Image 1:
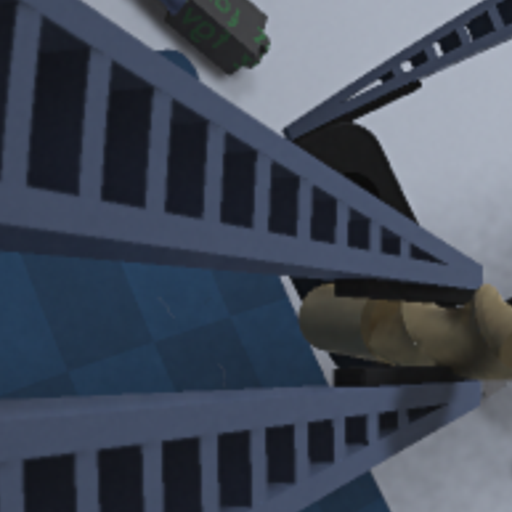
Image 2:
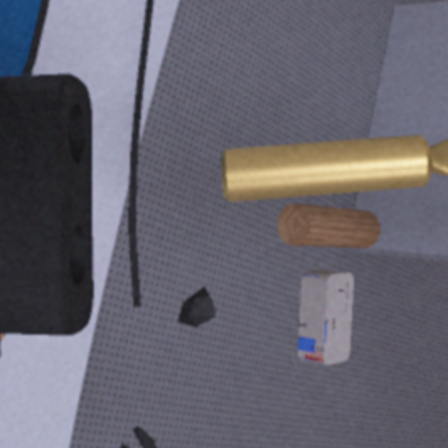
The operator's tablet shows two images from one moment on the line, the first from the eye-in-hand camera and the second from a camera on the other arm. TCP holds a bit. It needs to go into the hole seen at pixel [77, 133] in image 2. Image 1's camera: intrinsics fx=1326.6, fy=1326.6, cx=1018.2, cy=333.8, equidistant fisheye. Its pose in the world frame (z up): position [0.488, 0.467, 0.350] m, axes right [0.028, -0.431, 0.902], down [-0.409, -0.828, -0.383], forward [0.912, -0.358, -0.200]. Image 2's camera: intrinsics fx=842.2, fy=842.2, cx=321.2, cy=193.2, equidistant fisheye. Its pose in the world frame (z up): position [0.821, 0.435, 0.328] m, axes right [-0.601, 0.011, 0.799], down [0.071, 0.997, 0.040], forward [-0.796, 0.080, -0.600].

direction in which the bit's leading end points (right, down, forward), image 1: [-0.69, -0.03, 0.73]
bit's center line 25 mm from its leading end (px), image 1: (362, 321)
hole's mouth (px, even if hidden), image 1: (405, 309)
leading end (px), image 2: (222, 175)
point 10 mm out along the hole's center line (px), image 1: (421, 304)
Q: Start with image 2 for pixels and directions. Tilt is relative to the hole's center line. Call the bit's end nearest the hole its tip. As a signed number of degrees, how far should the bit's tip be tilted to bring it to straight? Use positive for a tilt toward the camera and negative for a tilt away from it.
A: -4.5°
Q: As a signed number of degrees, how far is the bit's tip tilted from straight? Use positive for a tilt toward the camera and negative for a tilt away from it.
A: +4.5°
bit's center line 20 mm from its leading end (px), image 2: (310, 169)
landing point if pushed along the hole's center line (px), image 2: (106, 177)
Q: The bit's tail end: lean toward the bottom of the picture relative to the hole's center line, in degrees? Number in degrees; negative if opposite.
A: -3.7
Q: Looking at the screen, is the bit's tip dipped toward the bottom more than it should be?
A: Yes
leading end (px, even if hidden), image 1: (328, 317)
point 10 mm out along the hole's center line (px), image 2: (124, 132)
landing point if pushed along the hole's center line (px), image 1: (293, 328)
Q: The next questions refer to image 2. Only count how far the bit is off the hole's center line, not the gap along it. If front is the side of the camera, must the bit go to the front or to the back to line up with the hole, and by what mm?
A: To the front, 23.0 mm.
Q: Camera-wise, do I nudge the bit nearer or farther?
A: nearer
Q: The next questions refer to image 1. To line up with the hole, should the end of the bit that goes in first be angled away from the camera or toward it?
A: toward
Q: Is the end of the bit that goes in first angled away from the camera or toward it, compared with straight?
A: away
